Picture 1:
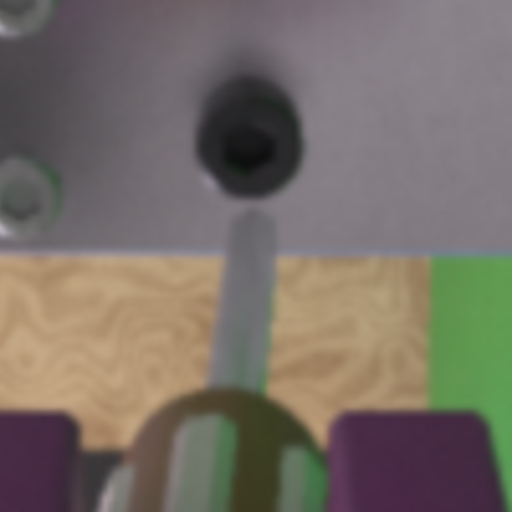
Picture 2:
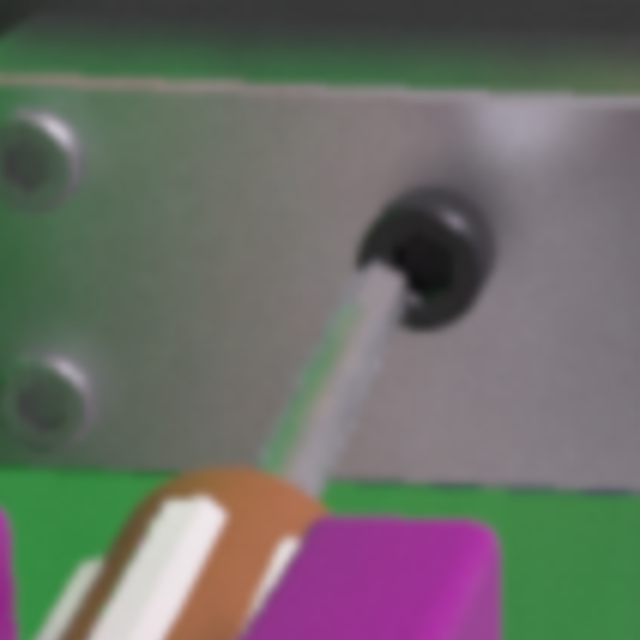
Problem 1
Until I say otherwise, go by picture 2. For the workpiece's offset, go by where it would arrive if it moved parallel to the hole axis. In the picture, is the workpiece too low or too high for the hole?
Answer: It's too high in the picture.

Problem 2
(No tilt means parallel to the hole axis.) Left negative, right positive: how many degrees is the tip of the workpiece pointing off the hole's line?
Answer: -3°

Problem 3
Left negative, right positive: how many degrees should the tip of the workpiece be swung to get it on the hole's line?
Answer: 3°

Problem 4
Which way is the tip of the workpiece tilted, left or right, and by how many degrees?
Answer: Left, 3 degrees
